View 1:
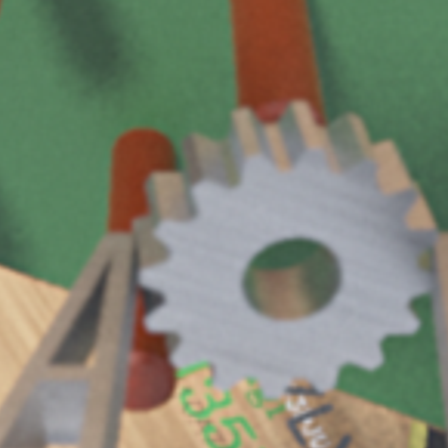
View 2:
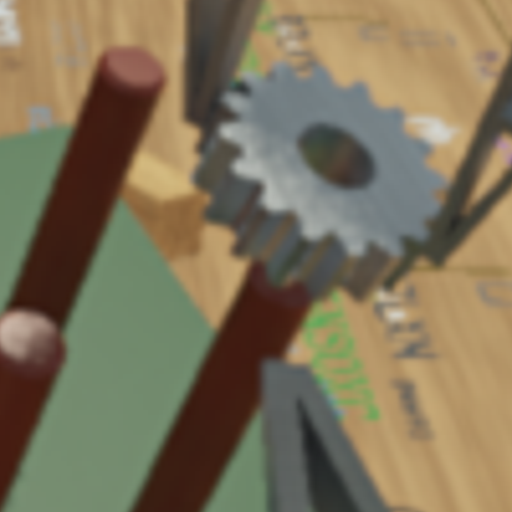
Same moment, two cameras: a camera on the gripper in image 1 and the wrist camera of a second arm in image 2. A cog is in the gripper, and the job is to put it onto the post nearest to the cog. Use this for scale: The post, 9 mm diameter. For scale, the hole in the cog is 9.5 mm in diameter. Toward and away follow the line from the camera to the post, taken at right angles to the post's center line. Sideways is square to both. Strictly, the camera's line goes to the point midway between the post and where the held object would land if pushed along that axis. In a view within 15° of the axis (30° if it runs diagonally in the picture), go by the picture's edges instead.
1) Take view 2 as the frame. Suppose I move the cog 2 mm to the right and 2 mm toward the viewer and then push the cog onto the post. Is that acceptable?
Not yet. That move goes the wrong way. Swing the cog's back end 6° to the left, pivoting on its leading end. Move the cog 2 mm to the right and 2 mm away from the viewer. Then slide it straight on.
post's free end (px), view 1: (284, 144)
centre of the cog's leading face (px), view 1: (277, 230)
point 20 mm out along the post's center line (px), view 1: (298, 258)
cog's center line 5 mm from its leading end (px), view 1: (286, 259)
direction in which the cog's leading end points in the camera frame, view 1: [-0.17, -0.56, 0.81]
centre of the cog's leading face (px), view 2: (303, 205)
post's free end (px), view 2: (288, 272)
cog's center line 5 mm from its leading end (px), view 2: (323, 176)
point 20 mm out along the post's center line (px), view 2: (350, 149)
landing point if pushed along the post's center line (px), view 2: (268, 276)
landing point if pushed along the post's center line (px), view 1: (270, 165)
